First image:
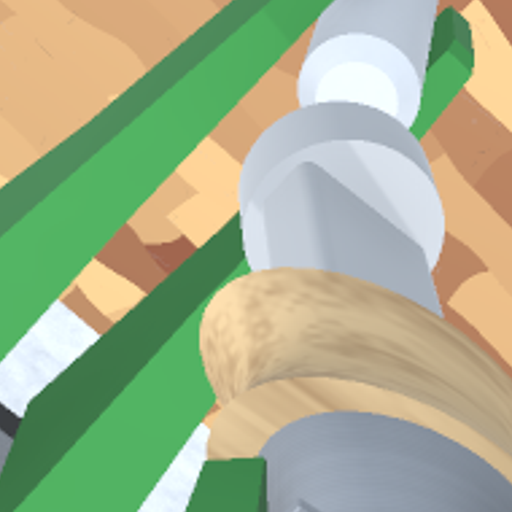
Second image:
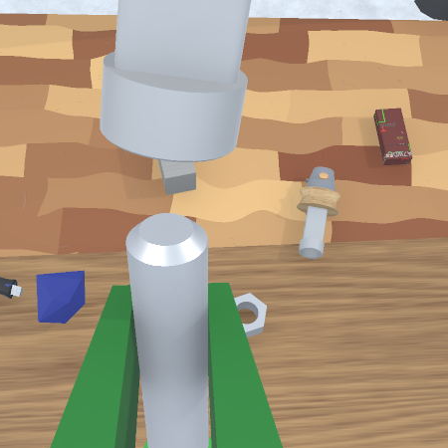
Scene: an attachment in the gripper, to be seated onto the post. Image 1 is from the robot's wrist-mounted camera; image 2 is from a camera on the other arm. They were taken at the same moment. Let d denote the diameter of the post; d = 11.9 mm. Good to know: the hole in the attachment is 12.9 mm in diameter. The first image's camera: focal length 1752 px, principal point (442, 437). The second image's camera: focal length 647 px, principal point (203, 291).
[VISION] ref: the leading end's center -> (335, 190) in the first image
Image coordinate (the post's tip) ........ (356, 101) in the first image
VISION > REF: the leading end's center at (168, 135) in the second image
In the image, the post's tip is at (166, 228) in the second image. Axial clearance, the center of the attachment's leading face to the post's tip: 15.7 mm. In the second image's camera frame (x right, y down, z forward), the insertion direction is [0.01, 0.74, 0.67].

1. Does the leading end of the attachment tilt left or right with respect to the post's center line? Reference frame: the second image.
Left
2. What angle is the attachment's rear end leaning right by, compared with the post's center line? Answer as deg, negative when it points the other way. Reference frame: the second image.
9
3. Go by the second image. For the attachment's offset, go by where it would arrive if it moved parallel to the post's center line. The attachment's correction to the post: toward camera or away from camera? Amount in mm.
Away from camera, 2 mm.
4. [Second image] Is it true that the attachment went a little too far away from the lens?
No
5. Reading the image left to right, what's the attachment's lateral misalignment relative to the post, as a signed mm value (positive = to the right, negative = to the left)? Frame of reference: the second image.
+1 mm
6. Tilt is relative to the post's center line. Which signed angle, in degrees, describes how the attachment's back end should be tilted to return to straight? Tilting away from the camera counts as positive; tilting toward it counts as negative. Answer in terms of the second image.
-7°
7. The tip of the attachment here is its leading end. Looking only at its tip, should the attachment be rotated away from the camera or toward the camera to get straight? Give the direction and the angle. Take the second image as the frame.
Away from the camera, 7°
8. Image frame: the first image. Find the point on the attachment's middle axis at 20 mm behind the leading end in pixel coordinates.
(358, 301)
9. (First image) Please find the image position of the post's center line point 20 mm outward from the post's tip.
(333, 192)
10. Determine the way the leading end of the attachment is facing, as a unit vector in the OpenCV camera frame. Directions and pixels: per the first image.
[-0.14, -0.56, 0.82]
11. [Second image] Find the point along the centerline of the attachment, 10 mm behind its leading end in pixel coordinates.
(178, 53)
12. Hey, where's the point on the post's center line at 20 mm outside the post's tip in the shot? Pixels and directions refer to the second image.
(159, 97)
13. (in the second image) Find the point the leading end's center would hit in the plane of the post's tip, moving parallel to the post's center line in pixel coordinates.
(173, 235)
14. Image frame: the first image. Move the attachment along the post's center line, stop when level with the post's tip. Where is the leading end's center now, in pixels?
(353, 119)
